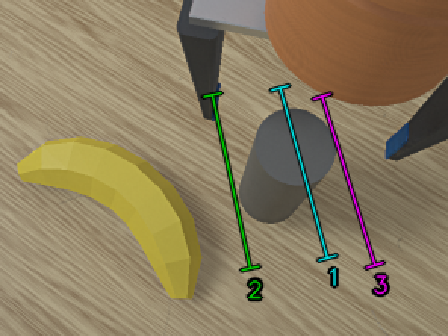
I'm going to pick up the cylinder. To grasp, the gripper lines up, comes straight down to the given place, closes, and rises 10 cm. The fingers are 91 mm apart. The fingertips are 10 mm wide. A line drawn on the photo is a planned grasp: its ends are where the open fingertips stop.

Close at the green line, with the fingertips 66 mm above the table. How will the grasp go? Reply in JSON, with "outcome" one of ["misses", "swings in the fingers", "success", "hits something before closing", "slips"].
{"outcome": "misses"}
